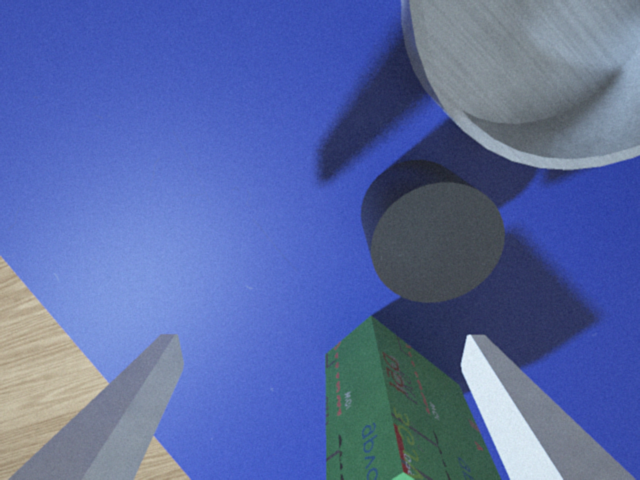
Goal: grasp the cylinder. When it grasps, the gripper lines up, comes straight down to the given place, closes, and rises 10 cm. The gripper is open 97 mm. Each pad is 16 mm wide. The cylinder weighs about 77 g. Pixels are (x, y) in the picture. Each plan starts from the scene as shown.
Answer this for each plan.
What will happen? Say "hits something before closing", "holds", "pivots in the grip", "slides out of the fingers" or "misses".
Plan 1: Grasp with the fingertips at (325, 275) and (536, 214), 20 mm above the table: holds
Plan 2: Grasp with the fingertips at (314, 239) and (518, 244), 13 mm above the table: holds
